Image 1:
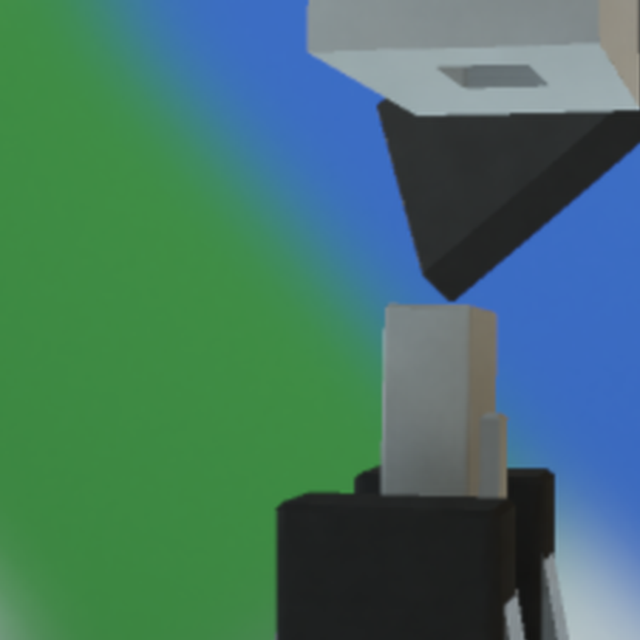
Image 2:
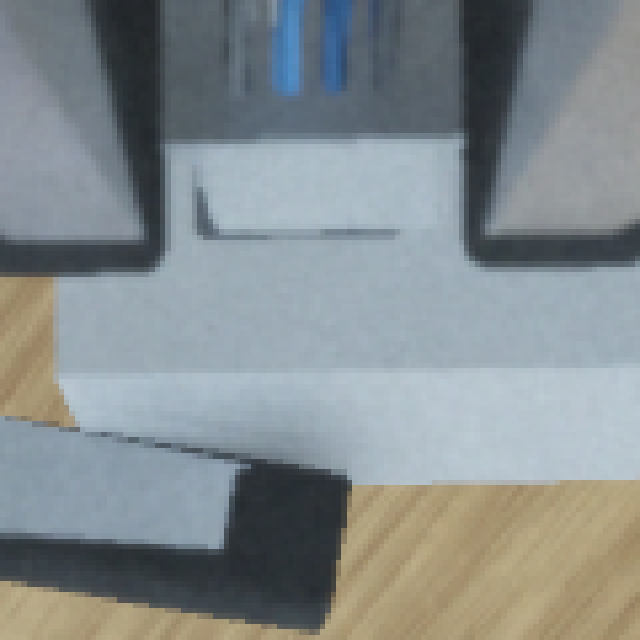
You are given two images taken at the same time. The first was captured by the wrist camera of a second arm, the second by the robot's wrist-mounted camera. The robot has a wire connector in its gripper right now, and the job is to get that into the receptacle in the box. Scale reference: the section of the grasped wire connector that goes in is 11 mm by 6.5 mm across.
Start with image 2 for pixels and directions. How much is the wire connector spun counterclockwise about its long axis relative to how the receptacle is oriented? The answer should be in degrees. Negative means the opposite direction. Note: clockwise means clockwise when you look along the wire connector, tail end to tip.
0
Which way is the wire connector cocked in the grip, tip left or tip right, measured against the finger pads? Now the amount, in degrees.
3° right
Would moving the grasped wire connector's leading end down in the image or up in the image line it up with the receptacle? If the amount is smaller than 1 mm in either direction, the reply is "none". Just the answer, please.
up
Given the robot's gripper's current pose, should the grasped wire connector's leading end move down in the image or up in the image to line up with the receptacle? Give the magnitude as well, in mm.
4.1 mm up
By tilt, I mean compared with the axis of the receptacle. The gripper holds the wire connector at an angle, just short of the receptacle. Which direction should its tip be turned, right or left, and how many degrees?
Left, 3 degrees
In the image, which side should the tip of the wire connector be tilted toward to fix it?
Left
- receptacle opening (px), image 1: (494, 76)
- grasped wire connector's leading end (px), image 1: (443, 307)
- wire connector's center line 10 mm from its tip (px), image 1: (440, 440)
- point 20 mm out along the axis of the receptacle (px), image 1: (495, 345)
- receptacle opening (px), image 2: (298, 176)
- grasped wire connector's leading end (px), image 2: (329, 165)
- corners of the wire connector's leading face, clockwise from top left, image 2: (213, 102), (443, 96), (446, 228), (214, 234)
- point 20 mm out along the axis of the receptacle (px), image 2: (295, 64)
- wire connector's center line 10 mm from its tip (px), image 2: (319, 108)
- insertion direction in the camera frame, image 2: [-0.06, 0.26, 0.96]
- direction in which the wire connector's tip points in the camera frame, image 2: [-0.01, 0.25, 0.97]
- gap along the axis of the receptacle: 17.2 mm
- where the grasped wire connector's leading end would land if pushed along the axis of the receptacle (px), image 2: (328, 251)
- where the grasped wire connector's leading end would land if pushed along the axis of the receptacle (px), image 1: (443, 81)
